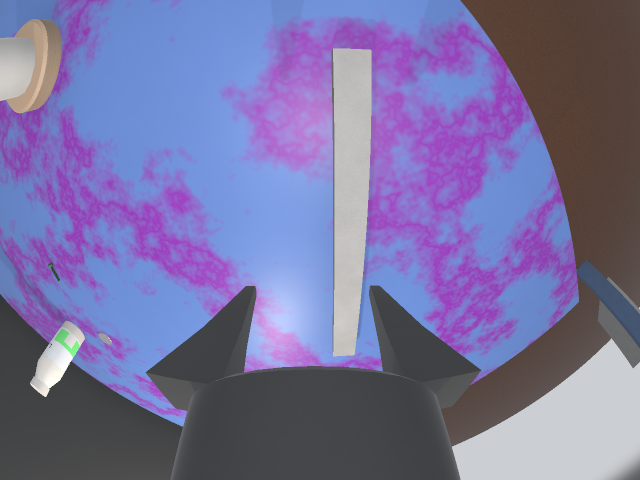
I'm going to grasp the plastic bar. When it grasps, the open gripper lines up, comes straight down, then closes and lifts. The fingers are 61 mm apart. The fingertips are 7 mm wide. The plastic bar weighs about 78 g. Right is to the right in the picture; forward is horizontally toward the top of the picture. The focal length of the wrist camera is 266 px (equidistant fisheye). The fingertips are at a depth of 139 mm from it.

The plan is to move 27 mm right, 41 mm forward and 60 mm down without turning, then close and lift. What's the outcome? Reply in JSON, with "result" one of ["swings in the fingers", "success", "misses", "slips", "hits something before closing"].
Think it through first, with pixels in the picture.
Open fingertips: (306, 180) and (396, 182)
Their height above the table: 9 mm
Way in: clear.
The fingers overlap it by 6 mm from their tips.
Width at the pads: 21 mm
Once gripped, the pads press on it head-on.
Weight: about 78 g
Center of mass: (348, 241), 47 mm horizontally from the middle of where it's gripped
The pads can hold that.
Answer: {"result": "success"}

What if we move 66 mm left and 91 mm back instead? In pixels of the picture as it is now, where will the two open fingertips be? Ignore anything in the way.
(196, 370) and (268, 377)

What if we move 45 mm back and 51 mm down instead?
(274, 290) and (352, 290)

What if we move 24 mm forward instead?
(249, 251) and (374, 251)

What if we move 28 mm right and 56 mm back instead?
(309, 352) and (398, 348)
